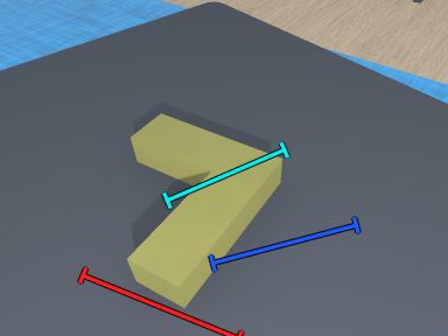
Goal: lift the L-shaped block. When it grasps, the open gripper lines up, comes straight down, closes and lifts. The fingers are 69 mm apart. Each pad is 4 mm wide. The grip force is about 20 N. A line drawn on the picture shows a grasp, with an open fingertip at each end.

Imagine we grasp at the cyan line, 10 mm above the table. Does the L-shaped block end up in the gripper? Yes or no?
Yes
